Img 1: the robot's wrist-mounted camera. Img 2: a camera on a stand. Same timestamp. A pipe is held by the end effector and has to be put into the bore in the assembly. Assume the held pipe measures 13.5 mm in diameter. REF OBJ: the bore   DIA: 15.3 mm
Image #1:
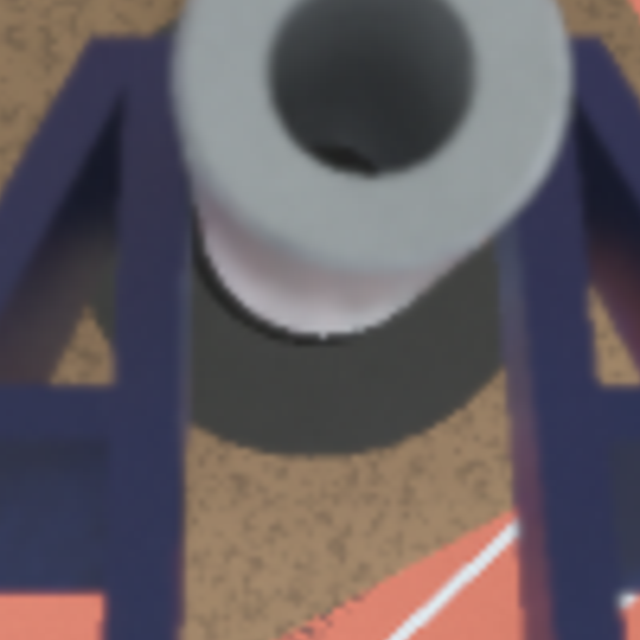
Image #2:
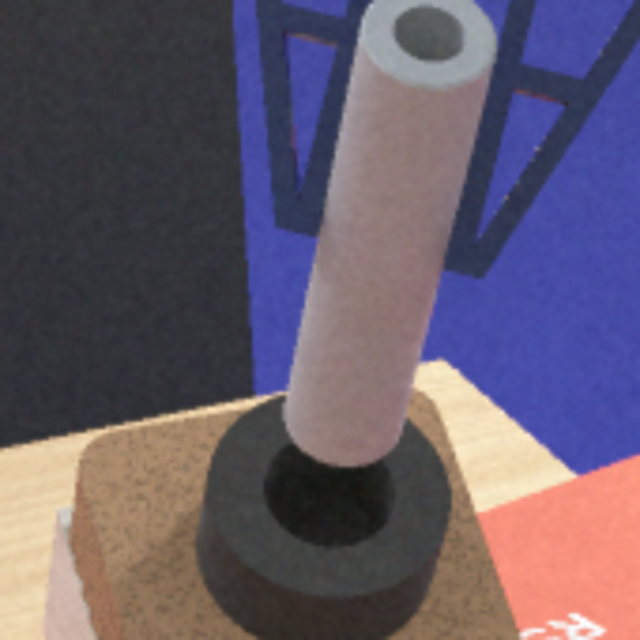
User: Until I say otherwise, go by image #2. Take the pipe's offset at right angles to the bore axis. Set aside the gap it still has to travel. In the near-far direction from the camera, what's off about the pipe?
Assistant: It's too far from the camera.
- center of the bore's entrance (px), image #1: (313,214)
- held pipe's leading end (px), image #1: (325,209)
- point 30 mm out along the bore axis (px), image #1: (324,172)
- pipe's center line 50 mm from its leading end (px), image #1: (355,119)
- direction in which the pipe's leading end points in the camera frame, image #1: [0.00, 0.13, 0.99]
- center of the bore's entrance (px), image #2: (329,490)
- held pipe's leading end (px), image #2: (343,416)
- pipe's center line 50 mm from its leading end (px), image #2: (406,138)
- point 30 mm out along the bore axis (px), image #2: (364,340)
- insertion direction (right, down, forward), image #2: [-0.18, 0.61, 0.77]
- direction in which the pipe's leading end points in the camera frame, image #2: [-0.18, 0.61, 0.77]
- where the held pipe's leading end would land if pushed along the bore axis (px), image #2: (328,484)
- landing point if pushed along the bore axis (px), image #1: (320,226)
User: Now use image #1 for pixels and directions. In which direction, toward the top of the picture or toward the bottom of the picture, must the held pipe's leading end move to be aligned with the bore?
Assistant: up
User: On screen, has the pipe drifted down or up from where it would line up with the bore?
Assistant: Down
